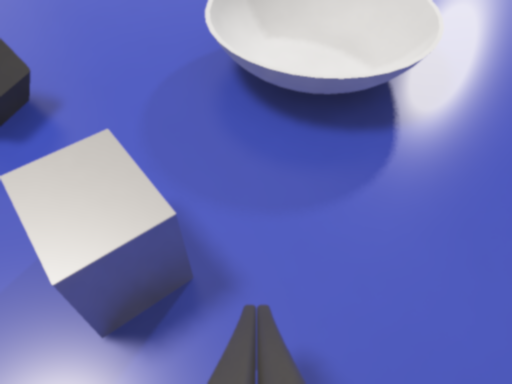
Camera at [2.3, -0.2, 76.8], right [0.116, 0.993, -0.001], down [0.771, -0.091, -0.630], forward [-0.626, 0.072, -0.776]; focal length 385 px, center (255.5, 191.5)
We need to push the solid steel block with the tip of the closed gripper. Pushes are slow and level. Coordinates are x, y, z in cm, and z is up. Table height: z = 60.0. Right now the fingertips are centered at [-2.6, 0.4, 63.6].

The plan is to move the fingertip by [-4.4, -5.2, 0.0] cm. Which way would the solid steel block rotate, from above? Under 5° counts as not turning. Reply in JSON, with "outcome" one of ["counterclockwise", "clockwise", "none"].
{"outcome": "none"}
